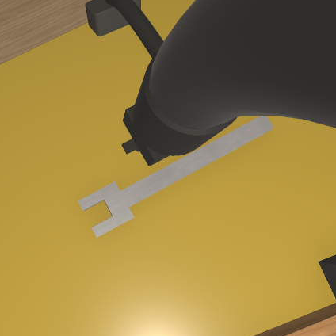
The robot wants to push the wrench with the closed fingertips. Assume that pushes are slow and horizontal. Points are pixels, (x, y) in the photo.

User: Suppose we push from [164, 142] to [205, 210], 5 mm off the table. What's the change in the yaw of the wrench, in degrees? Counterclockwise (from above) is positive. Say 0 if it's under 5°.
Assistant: -27
